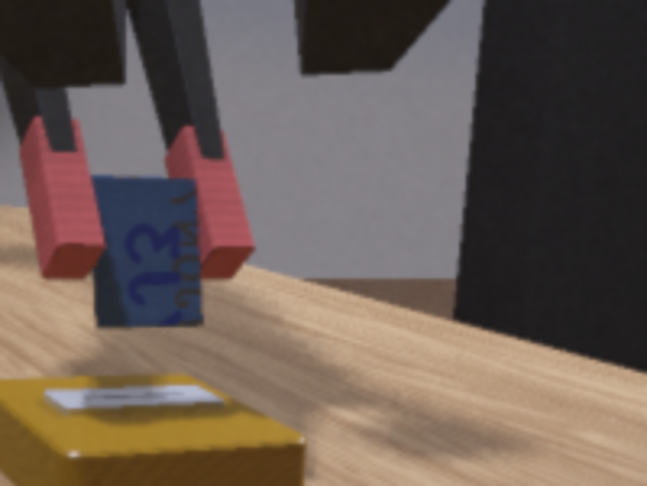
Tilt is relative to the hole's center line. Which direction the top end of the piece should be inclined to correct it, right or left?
It should be inclined to the right.
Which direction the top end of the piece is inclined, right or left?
It is inclined to the left.
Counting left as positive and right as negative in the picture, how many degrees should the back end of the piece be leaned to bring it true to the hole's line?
-6°
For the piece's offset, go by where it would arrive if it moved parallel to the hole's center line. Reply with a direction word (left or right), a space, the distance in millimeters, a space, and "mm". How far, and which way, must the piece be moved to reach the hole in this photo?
left 2 mm
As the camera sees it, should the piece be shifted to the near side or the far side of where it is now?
the far side
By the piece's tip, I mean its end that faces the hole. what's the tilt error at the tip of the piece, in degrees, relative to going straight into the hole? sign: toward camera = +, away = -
+13°
